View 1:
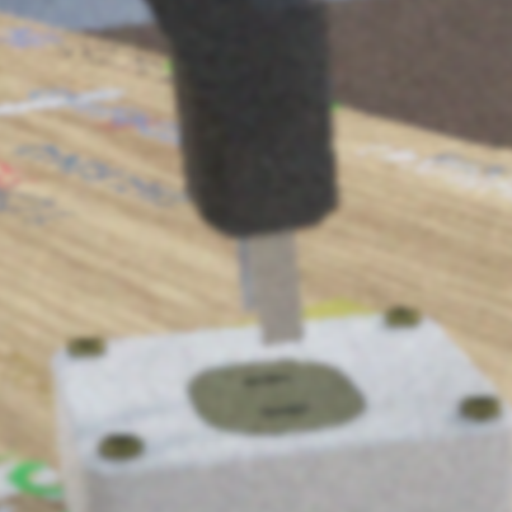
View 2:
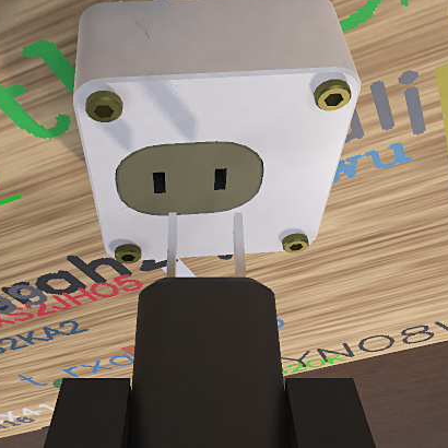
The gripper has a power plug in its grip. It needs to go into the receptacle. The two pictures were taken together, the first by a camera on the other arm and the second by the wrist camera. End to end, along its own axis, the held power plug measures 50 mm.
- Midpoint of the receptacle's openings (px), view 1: [275, 395]
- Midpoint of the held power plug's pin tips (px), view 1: [272, 326]
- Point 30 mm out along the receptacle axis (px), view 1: [268, 191]
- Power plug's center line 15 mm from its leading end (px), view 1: [263, 228]
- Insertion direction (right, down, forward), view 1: [0.00, 0.91, 0.41]
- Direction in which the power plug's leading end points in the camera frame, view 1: [0.04, 0.87, 0.49]
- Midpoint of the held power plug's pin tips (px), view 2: [205, 220]
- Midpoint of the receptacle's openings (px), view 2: [189, 181]
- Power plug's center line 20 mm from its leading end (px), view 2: [206, 312]
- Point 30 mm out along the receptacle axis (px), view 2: [201, 317]
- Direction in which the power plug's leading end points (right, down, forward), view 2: [0.00, -0.72, 0.69]
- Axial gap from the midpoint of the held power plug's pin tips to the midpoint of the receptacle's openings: 9.7 mm
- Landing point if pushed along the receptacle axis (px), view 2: [201, 182]
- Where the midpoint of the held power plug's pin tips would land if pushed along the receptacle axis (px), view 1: [274, 389]

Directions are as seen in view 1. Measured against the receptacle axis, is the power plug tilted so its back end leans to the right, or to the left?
Left

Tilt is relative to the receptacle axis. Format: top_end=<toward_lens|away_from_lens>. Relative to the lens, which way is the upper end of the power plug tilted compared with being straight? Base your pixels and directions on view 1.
top_end=toward_lens

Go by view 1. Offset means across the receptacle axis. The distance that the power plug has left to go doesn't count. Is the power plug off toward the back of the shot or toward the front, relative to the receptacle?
Toward the back

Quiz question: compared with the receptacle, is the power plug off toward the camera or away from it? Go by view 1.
Away from it

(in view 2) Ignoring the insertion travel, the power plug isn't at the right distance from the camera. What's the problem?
It's too far from the camera.

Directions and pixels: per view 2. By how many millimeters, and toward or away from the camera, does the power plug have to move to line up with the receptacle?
0.6 mm toward the camera.

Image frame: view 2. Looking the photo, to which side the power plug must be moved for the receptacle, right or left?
Left

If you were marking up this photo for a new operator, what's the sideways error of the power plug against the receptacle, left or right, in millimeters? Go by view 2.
Right, 2.3 mm

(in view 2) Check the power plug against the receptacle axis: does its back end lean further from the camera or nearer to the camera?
Nearer
